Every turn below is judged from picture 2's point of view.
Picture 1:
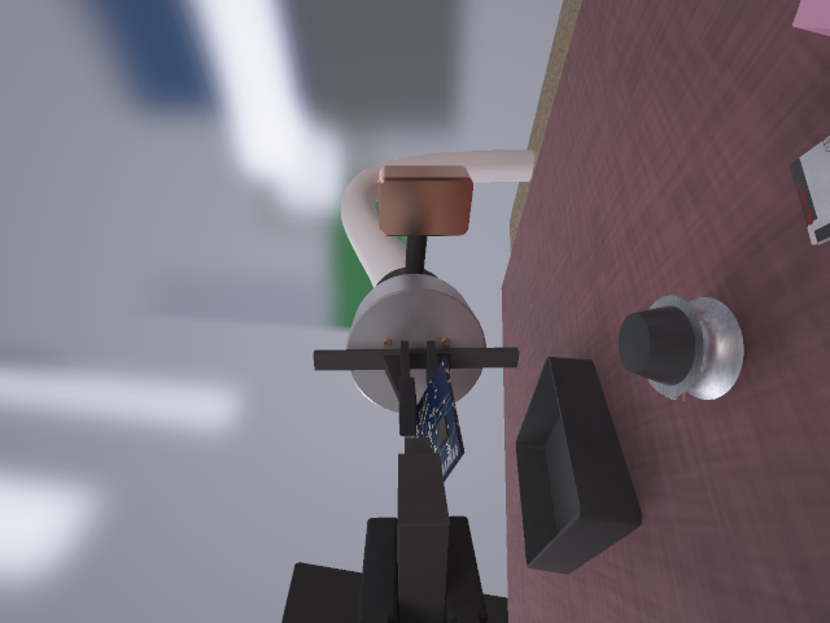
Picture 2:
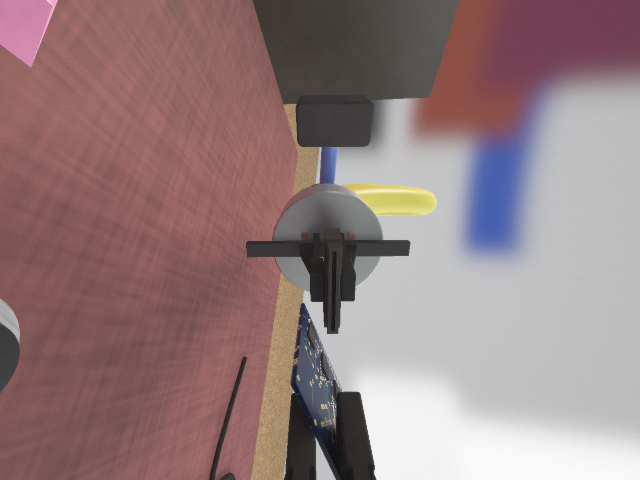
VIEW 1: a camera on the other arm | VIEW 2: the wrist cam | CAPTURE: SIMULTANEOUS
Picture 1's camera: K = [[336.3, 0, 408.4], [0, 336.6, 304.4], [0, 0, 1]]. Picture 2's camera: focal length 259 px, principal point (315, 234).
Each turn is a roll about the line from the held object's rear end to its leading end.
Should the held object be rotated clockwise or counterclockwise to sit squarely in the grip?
clockwise
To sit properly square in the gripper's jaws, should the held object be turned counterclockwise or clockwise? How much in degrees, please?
21 degrees clockwise
